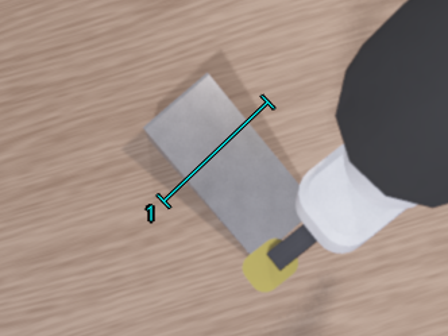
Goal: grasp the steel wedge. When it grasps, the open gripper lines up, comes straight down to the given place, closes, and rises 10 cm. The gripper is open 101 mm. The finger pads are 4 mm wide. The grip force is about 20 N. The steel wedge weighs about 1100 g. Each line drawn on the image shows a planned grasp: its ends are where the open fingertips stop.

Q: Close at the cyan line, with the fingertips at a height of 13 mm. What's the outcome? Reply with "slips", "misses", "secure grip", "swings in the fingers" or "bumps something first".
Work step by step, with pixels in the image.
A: Open fingertips: (163, 201) and (267, 102)
Way in: clear.
The fingers overlap it by 14 mm from their tips.
Width at the pads: 57 mm
Once gripped, the pads press on it head-on.
Weight: about 1100 g
Center of mass: (216, 152), 1 mm horizontally from the middle of where it's gripped
The pads can hold that.
Answer: secure grip
